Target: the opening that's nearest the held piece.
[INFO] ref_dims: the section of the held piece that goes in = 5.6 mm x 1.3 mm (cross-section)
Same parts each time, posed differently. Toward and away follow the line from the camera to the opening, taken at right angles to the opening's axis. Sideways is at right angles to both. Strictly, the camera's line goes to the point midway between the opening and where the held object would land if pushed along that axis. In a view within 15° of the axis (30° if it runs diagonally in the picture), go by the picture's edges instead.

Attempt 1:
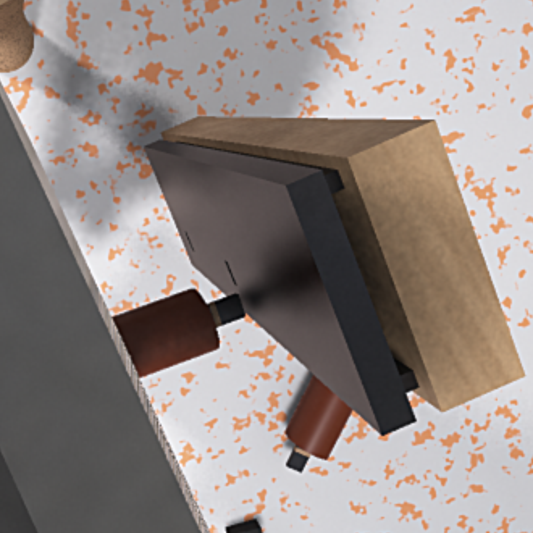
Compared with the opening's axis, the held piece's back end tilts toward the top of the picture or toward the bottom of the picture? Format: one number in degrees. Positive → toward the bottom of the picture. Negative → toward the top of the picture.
-3
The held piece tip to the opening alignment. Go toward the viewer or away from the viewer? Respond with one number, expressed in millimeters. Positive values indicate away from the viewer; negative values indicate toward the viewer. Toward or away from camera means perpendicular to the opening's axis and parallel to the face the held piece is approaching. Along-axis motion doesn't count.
-3.5
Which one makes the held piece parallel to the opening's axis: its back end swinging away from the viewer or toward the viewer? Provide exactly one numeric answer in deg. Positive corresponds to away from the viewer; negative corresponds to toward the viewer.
6

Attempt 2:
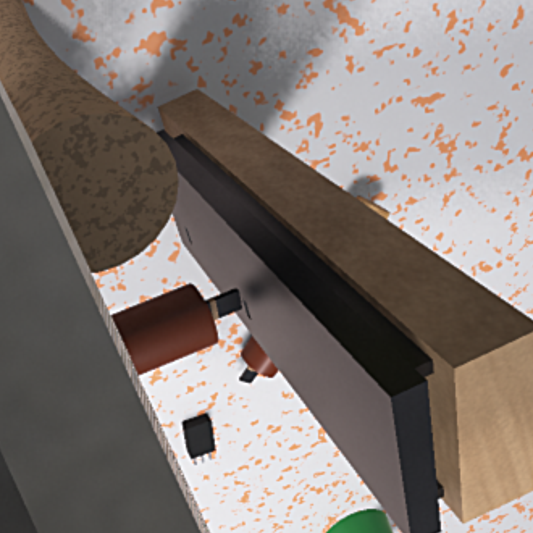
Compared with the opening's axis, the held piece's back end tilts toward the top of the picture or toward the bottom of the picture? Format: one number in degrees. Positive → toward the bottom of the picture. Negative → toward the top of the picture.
-3
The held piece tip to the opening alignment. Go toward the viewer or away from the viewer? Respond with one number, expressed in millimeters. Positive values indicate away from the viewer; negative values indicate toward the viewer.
3.4
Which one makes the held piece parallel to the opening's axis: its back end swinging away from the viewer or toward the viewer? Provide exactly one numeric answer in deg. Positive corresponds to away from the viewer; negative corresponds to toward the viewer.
6

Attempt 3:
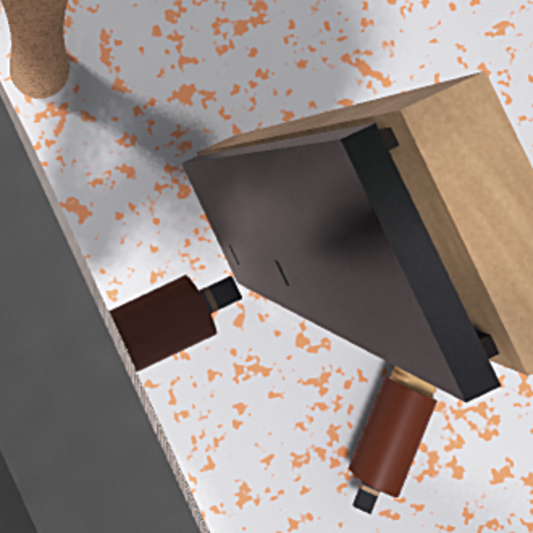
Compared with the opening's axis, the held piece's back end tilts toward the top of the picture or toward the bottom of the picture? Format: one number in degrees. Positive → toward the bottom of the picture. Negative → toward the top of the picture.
0
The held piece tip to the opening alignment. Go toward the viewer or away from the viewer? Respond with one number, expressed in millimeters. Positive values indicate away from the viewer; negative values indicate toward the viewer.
-1.1
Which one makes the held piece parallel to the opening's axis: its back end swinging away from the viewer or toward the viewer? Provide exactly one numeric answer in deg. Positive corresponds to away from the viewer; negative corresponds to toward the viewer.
1

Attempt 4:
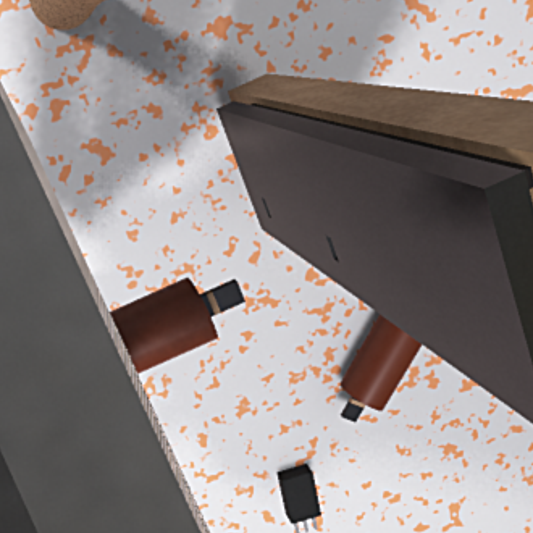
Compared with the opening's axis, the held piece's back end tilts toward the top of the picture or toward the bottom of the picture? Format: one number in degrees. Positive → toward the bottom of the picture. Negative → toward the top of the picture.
0
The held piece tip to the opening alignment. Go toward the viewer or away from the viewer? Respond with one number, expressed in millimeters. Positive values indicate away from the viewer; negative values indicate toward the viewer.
-0.1
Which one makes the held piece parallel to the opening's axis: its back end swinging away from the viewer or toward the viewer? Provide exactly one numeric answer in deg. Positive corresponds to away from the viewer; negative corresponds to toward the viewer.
0

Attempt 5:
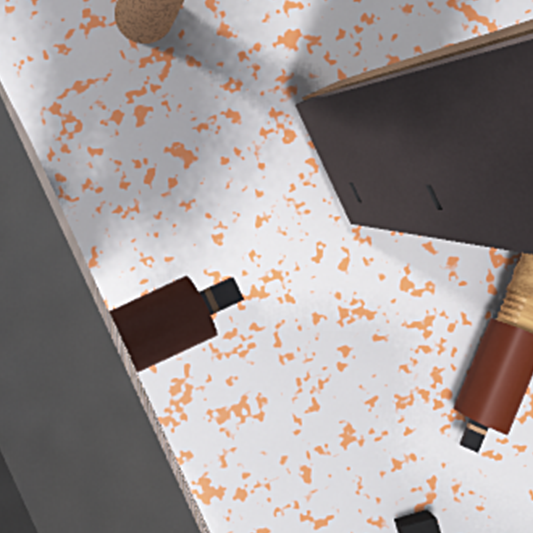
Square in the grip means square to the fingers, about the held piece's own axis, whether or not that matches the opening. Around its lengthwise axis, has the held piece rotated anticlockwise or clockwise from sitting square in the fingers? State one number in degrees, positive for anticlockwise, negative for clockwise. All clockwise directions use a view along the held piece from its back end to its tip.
0
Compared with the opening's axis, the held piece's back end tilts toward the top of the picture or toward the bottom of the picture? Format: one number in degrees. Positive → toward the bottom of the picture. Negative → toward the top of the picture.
0
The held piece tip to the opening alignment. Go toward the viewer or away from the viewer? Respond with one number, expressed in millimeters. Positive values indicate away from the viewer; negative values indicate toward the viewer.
0.0
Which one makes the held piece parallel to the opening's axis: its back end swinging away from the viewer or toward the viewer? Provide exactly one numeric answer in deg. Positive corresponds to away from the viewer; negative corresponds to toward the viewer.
0

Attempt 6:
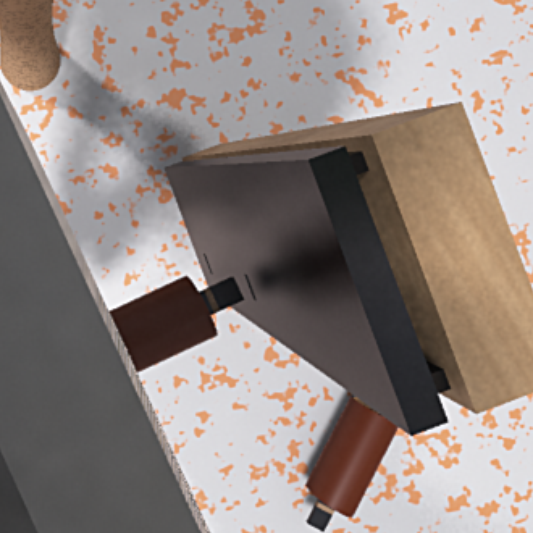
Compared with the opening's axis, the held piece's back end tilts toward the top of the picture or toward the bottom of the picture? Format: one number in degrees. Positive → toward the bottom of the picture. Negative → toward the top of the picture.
4
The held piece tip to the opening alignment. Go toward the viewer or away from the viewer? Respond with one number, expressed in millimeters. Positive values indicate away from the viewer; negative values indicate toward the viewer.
-1.0
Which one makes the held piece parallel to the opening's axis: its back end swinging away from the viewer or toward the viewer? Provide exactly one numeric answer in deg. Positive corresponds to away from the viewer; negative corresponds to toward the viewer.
-2

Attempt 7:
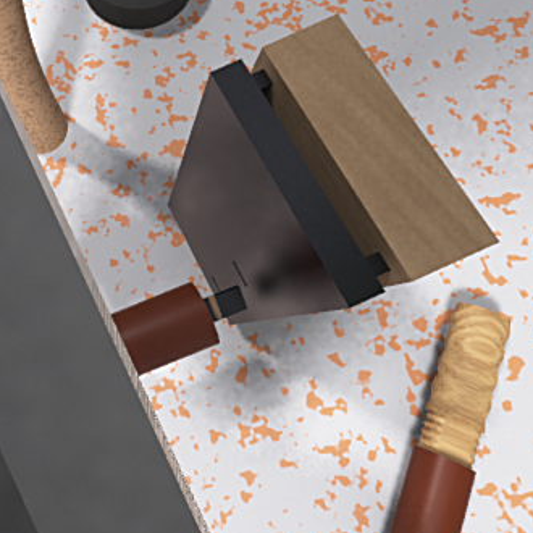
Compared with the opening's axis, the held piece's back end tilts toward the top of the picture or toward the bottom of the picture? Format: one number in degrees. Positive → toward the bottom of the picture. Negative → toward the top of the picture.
-2
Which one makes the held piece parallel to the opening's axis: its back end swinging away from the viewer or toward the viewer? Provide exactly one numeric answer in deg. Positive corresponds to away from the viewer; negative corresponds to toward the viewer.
0
